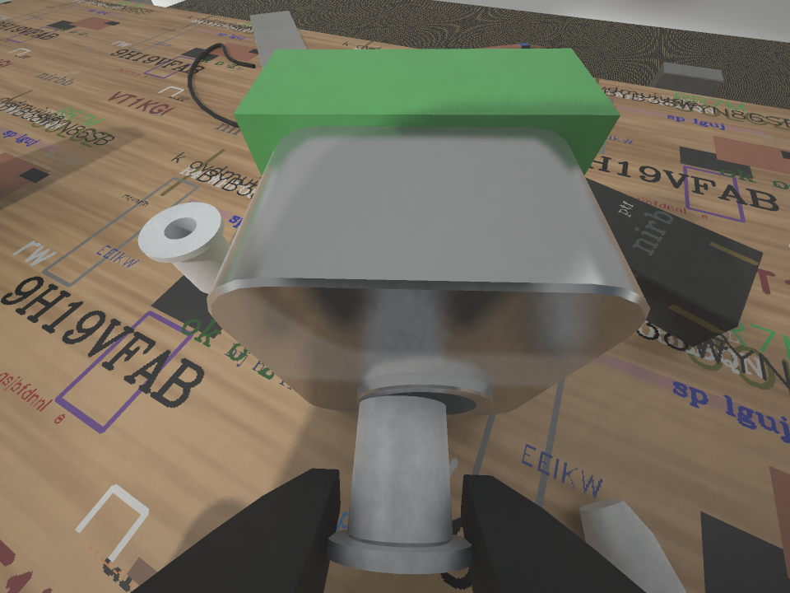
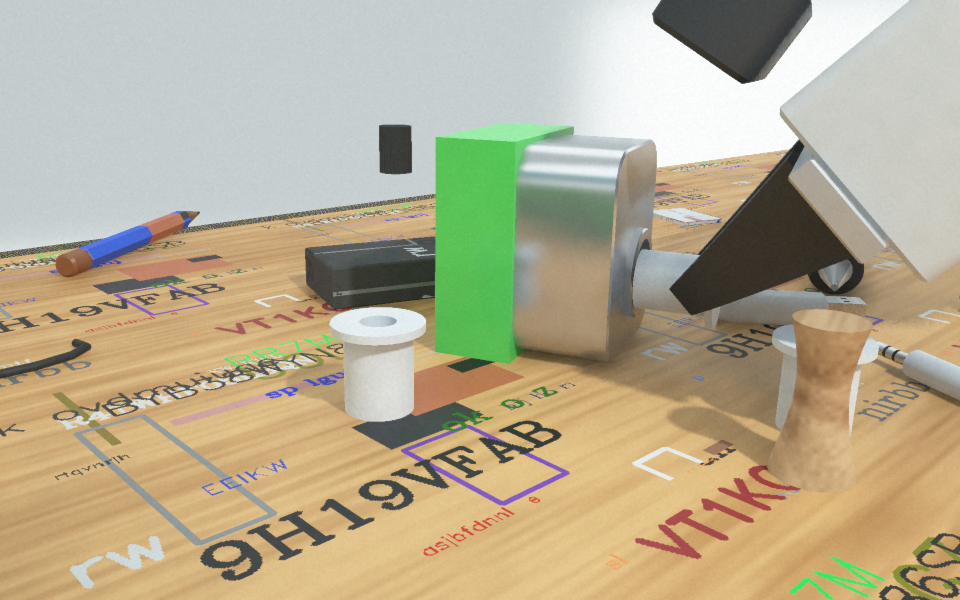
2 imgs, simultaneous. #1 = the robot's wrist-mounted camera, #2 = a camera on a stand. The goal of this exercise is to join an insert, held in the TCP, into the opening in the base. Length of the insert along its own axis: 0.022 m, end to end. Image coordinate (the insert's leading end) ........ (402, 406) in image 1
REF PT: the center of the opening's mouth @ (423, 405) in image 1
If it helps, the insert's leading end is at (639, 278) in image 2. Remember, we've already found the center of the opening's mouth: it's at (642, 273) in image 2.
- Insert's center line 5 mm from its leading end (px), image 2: (657, 280)
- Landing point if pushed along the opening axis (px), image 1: (402, 405)
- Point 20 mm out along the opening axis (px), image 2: (713, 281)
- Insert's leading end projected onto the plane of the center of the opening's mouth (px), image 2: (639, 278)
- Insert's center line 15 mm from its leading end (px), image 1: (400, 499)
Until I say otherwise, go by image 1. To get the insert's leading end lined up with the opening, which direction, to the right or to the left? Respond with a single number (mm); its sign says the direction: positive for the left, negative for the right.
-4.1
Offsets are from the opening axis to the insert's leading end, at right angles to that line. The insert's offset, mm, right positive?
-4.1 mm
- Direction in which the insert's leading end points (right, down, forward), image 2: [-0.92, -0.13, 0.37]
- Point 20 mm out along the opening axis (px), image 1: (425, 538)
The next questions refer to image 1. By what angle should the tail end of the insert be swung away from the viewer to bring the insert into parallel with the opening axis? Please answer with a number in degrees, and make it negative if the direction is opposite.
0
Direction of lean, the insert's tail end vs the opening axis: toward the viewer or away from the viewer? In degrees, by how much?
0°
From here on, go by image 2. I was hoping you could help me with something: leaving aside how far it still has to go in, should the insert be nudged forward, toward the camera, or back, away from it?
back
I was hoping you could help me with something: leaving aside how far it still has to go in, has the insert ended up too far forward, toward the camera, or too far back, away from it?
forward
